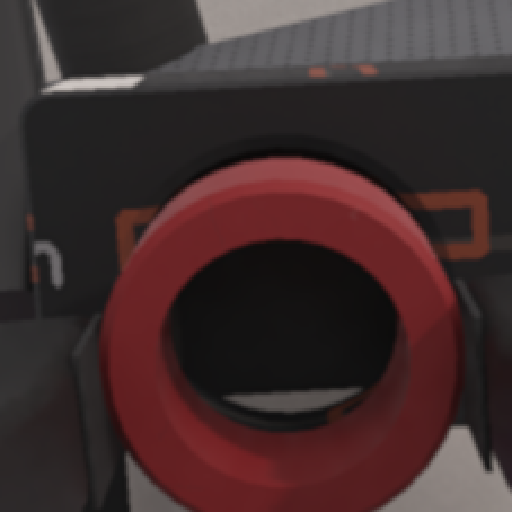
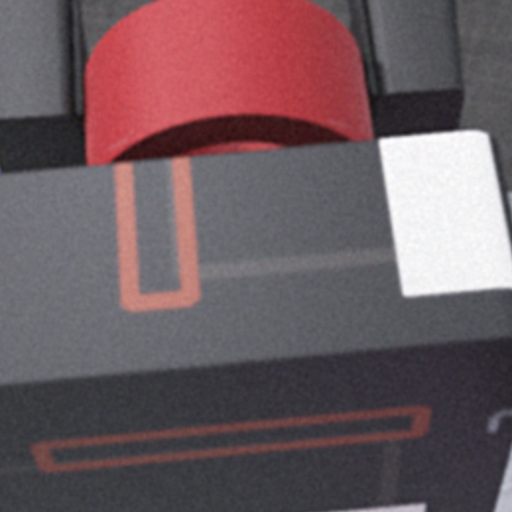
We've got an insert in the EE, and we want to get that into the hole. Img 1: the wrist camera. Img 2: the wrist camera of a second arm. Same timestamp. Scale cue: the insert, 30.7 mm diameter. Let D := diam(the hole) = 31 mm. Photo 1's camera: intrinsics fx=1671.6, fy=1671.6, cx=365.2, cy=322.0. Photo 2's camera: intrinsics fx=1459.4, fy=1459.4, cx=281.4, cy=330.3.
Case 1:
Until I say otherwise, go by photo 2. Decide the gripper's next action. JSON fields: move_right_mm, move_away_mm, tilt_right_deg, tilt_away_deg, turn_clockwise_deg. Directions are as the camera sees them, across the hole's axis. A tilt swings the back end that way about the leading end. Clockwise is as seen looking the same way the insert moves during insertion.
{"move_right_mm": 0.0, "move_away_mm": 0.2, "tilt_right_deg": 0, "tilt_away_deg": 0, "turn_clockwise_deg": 0}
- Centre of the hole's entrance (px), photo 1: [285, 306]
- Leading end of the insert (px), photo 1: [284, 323]
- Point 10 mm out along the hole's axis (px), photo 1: [284, 327]
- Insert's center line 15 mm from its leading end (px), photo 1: [283, 359]
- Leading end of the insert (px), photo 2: [235, 202]
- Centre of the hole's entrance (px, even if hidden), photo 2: [242, 275]
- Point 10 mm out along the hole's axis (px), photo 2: [234, 195]
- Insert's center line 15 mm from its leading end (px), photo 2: [224, 89]
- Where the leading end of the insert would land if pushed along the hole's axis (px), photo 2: [242, 275]
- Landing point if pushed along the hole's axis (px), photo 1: [284, 304]
